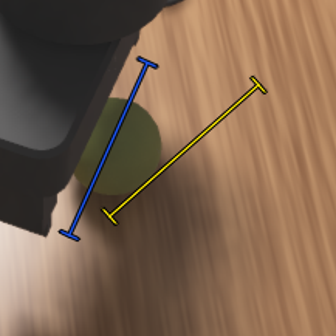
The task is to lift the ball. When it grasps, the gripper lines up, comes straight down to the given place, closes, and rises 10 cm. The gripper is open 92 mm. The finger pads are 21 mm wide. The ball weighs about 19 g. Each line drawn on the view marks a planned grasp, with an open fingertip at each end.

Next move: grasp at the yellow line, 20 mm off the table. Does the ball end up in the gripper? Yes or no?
No
